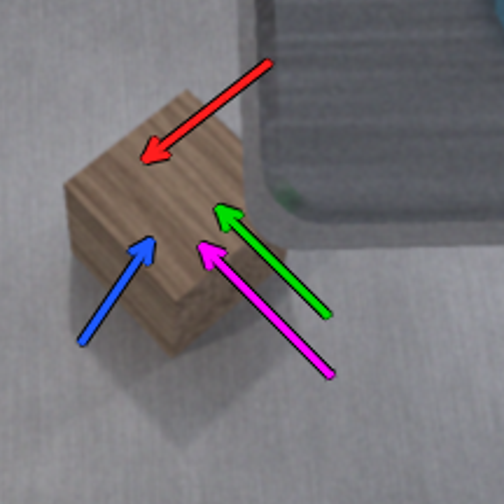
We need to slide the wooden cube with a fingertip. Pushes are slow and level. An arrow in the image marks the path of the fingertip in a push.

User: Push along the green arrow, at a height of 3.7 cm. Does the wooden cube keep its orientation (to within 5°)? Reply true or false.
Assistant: false
